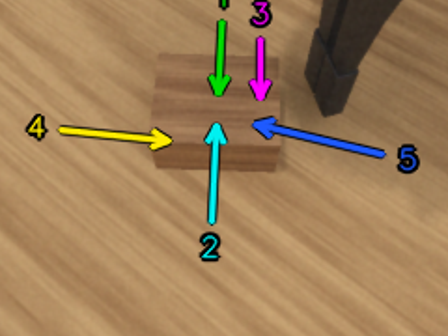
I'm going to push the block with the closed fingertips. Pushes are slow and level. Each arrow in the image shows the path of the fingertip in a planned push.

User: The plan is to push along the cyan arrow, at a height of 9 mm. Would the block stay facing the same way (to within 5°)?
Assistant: Yes.
